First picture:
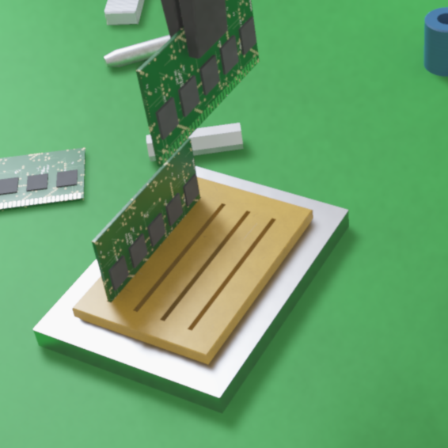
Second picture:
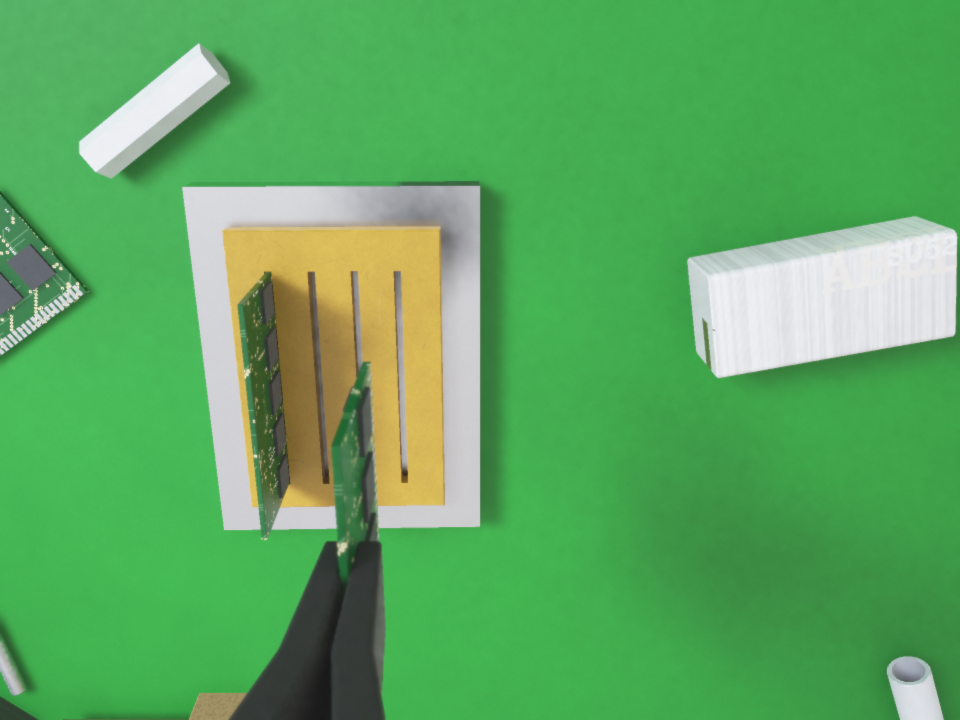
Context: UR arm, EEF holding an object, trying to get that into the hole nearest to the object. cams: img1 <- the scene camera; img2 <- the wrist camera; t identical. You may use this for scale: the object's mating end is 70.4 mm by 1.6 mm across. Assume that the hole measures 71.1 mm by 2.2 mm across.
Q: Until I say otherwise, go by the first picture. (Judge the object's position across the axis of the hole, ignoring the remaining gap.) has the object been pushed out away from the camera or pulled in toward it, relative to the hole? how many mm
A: pushed out away from the camera, 2 mm
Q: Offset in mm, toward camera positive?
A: -2 mm
